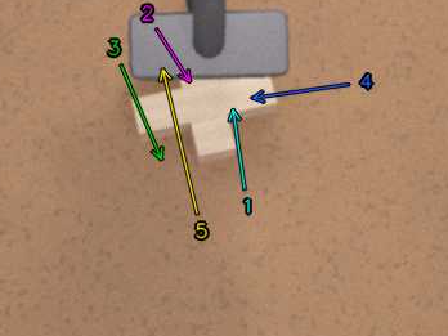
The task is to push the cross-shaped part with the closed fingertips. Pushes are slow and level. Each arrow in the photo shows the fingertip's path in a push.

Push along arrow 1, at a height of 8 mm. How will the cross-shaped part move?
It slides, and turns counterclockwise by about 20° (seen from above).
